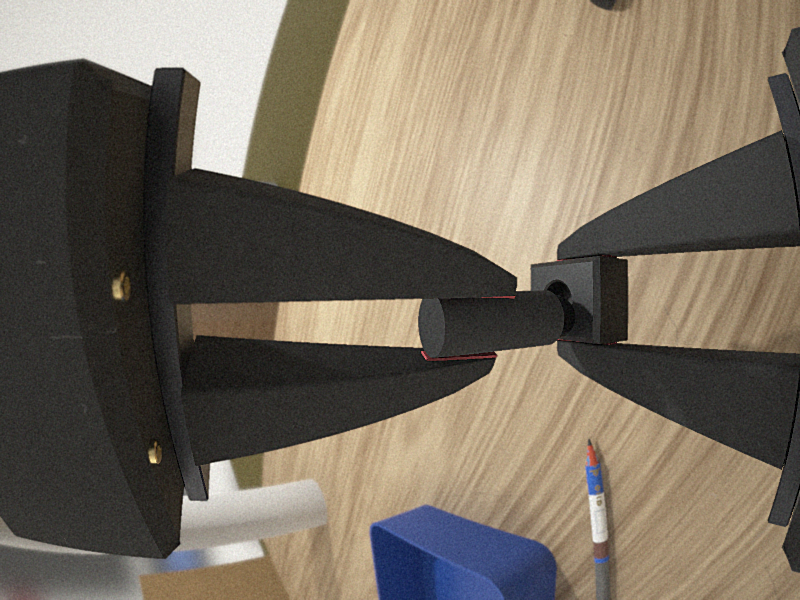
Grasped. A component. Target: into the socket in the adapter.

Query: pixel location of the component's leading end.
(563, 316)

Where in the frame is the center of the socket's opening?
(556, 302)

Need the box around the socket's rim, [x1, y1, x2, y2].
[542, 281, 570, 323]

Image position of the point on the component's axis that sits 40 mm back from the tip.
(450, 324)

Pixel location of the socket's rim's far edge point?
(542, 303)

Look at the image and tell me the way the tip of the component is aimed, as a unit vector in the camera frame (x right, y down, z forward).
[0.94, -0.03, 0.34]

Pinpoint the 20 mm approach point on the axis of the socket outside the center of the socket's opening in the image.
(506, 302)

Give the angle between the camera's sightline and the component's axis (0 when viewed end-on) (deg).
45.9 deg

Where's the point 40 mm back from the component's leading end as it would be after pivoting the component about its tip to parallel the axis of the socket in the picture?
(451, 320)

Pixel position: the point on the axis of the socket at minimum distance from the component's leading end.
(555, 302)

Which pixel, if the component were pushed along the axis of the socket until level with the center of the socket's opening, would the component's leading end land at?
(564, 316)

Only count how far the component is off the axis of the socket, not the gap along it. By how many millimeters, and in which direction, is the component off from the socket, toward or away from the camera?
3.6 mm toward the camera

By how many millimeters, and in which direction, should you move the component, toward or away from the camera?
3.6 mm away from the camera

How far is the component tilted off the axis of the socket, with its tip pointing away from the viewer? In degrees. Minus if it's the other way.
-0.6
